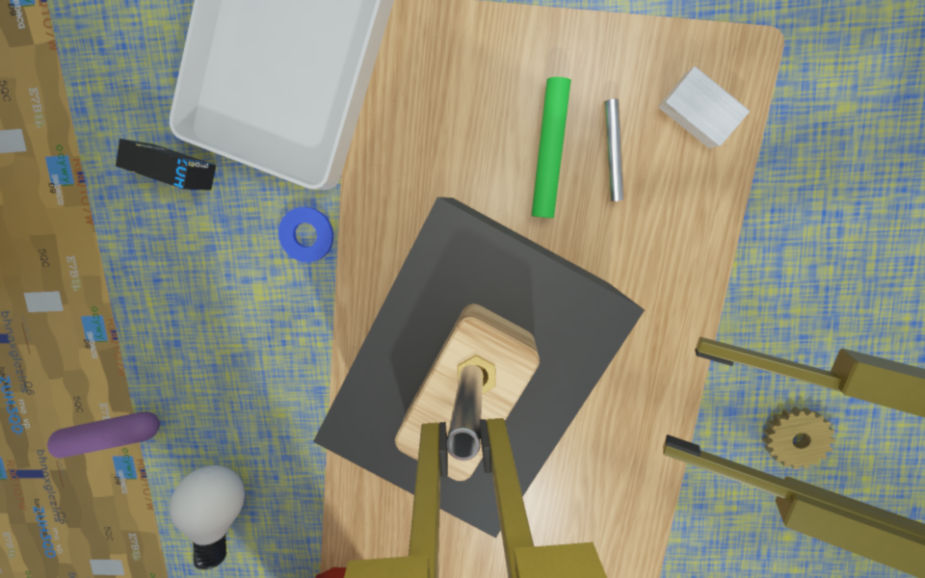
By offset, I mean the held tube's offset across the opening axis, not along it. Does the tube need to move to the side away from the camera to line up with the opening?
Yes
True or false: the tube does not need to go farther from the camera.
False
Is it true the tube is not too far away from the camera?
Yes
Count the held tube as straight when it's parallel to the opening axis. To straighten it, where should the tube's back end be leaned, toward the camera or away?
It should be leaned away from the camera.
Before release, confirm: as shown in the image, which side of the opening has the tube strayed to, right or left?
Left
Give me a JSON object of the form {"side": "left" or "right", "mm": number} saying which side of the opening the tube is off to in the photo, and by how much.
{"side": "left", "mm": 2.6}
